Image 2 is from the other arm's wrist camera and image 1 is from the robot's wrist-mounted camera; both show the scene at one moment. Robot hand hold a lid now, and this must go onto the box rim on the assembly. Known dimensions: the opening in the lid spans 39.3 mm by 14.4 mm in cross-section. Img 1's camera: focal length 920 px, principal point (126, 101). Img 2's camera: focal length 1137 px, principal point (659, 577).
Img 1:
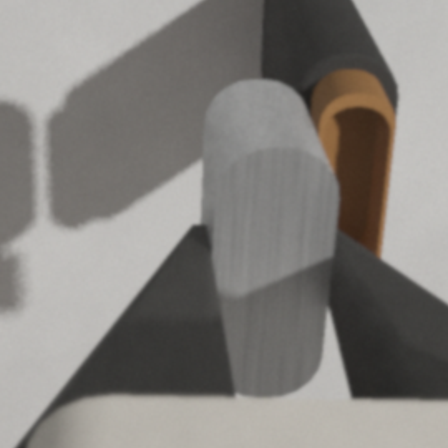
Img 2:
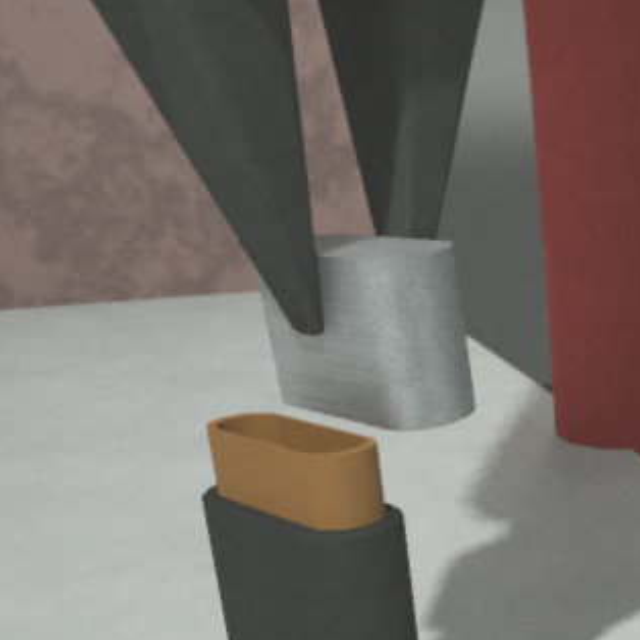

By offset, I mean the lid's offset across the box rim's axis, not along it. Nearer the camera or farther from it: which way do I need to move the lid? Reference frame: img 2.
Nearer the camera.

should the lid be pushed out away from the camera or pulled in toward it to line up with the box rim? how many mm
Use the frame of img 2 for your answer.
pulled in toward the camera, 9 mm

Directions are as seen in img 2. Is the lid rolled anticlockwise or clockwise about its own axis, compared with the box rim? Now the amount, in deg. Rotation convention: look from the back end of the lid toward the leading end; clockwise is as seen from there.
Clockwise, 1°

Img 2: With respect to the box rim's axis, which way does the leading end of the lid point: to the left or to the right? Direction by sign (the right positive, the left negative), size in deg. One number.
3

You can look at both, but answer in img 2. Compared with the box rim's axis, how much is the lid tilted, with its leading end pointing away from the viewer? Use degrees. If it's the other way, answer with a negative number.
2

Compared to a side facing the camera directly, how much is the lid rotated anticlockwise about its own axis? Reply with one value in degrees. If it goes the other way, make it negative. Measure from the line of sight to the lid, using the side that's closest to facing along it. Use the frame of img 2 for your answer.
33
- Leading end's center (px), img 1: (251, 194)
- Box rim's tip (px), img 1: (351, 196)
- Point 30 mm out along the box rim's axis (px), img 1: (382, 296)
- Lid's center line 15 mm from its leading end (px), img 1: (261, 240)
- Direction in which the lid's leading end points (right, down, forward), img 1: [0.02, -0.38, 0.93]
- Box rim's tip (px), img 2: (288, 432)
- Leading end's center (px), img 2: (376, 404)
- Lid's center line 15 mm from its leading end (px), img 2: (360, 315)
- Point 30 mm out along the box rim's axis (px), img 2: (258, 237)
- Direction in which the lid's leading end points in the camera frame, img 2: [0.07, 0.91, 0.42]
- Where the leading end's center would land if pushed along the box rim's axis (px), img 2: (377, 412)
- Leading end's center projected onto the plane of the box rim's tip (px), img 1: (251, 190)

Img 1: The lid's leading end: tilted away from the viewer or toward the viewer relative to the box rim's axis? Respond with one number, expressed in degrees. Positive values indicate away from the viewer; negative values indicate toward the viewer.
-1
